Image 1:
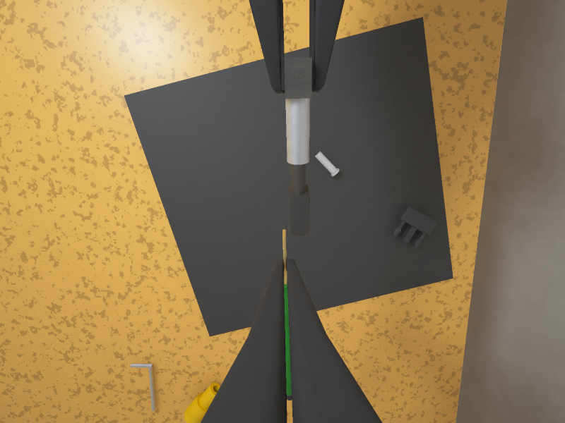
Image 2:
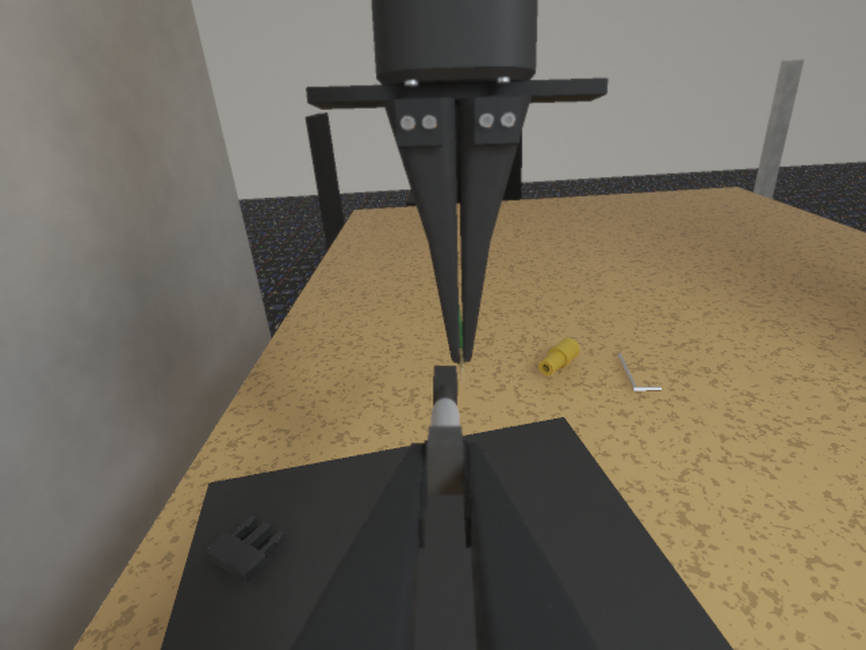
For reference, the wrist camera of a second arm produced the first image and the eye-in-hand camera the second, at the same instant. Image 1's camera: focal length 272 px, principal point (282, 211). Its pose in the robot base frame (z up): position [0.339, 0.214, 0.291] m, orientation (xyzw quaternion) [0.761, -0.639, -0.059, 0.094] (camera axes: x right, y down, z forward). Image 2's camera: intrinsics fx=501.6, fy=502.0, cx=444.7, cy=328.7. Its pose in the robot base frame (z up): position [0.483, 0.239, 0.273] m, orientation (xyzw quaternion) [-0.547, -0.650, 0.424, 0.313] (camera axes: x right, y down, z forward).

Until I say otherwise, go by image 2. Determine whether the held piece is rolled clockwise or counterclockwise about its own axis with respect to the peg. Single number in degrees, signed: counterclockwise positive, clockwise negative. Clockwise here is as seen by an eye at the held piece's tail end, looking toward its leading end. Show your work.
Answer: Across its leading end, its midline runs from (434, 382) to (456, 382)
Matched to the peg, that would run from (434, 382) to (456, 381)
So it's rolled about 2° clockwise
Answer: -2
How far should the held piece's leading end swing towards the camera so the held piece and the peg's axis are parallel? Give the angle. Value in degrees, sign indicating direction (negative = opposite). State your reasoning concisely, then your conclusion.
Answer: If it were straight, the held piece would be seen about 21° from end-on
It's seen about 19° from end-on
Its tail end leans 21 - 19 = 2° towards the camera, so its leading end points away from the camera
Answer: 2
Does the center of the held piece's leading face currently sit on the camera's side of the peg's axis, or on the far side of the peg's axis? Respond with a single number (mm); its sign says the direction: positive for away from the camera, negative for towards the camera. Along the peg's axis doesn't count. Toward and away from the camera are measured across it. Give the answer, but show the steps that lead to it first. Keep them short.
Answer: Image 2: leading end at (445, 382), peg at (462, 376)
Image 1: leading end at (298, 227), peg at (284, 232)
Let g be the gap along the axis, d the offset away from image 2's camera, and s the offset to the right in image 2
s ≈ -7.7 mm
In image 2 it looks 2.0 mm out along the axis: 0.34 g + 0.94 d + 0.05 s = 2.0
In image 1 it looks 2.4 mm out along the axis: 0.88 g + 0.48 d - 0.01 s = 2.4
Solving: g = 1.6 mm, d = 2.0 mm
Answer: 2.0
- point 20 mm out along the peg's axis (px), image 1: (282, 196)
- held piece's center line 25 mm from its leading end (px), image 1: (298, 181)
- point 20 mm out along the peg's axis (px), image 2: (464, 393)
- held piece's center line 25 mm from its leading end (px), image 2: (445, 403)
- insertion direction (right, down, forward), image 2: [0.00, -0.25, 0.97]
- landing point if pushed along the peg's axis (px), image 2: (445, 380)
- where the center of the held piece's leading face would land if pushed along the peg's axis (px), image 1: (298, 230)
